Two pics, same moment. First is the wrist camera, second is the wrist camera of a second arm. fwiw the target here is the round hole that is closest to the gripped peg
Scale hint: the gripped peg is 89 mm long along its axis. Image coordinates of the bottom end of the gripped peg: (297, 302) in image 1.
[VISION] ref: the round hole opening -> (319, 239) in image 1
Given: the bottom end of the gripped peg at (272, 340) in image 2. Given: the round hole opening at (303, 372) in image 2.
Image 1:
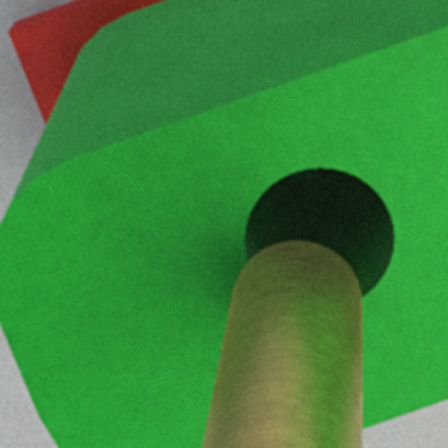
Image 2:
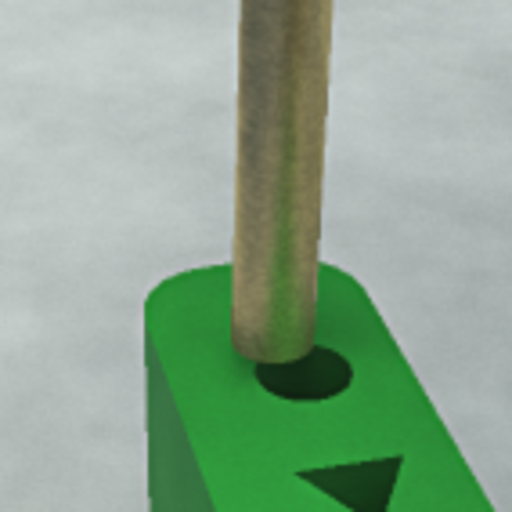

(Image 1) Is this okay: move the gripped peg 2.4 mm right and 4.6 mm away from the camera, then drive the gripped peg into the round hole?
Not yet. That move goes the wrong way. Swing the gripped peg's rear end 3° right, pivoting on its leading end. Move the gripped peg 2.4 mm right and 4.6 mm towards the camera. Then slide it straight in.

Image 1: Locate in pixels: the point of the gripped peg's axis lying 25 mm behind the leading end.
(285, 417)

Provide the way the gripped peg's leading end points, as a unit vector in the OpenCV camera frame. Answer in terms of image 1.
[-0.01, -0.19, 0.98]

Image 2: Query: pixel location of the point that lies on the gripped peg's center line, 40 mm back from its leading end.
(283, 75)

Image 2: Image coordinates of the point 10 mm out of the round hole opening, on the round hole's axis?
(306, 313)

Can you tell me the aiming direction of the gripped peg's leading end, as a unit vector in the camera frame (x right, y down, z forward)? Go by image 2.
[-0.01, 0.84, 0.54]

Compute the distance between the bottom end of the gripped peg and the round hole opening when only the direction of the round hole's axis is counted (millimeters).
3.7 mm

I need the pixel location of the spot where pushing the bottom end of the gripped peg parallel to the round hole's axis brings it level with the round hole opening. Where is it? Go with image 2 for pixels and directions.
(271, 361)

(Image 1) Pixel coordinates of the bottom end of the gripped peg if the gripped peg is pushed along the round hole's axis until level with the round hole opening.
(296, 288)

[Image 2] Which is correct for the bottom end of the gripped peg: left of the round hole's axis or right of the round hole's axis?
left

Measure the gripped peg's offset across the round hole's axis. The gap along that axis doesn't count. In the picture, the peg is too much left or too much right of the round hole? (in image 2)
Too much left
